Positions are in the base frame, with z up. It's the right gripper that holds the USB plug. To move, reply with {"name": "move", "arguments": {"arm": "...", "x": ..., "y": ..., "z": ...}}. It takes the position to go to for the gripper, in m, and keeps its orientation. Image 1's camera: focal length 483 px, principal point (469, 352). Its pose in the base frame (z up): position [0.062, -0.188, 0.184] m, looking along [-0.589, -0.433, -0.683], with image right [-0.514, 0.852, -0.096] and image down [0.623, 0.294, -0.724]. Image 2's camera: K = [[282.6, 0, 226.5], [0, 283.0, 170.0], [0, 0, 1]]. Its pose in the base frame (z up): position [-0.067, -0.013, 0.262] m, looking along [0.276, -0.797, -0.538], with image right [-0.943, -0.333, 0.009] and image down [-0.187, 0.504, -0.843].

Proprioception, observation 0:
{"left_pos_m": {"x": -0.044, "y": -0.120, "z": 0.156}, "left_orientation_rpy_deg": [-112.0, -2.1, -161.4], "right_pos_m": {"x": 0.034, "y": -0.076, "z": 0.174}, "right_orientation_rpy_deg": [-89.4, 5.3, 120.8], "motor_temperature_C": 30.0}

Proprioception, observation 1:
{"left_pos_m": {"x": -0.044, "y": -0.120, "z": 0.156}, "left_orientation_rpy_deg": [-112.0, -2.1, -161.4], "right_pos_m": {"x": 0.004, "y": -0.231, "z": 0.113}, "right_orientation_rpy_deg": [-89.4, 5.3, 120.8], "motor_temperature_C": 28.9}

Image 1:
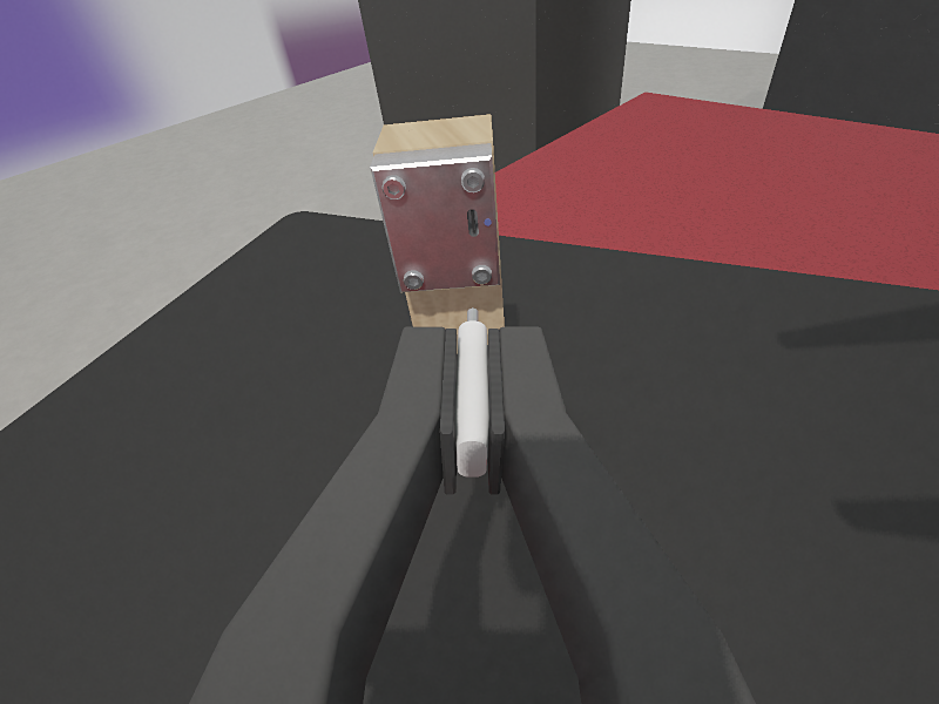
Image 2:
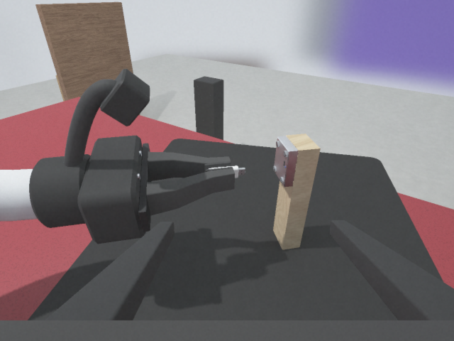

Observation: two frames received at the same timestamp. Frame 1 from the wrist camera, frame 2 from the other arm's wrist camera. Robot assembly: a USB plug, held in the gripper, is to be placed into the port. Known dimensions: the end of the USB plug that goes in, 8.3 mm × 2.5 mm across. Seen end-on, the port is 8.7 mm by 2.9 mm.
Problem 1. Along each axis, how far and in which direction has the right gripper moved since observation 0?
{"x": -0.030, "y": -0.155, "z": -0.061}
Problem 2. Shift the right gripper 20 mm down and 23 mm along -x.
{"name": "move", "arguments": {"arm": "right", "x": -0.019, "y": -0.231, "z": 0.093}}
